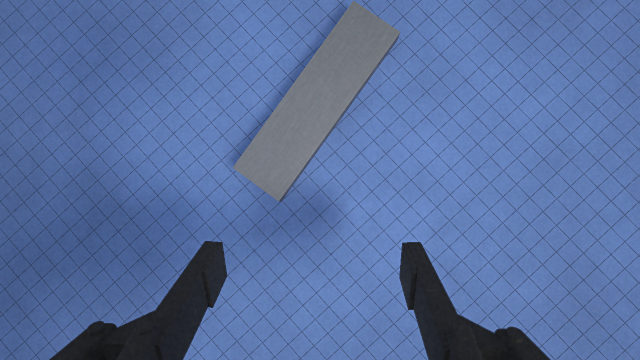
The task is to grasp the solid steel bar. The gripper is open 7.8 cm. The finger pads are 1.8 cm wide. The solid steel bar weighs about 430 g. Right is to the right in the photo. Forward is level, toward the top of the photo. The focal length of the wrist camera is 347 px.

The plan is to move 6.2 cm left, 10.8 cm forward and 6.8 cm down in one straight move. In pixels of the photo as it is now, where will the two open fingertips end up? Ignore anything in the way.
[167, 77] and [283, 75]

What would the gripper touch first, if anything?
The solid steel bar

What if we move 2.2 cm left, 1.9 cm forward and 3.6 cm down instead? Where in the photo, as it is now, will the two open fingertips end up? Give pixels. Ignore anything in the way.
[207, 212] and [347, 212]
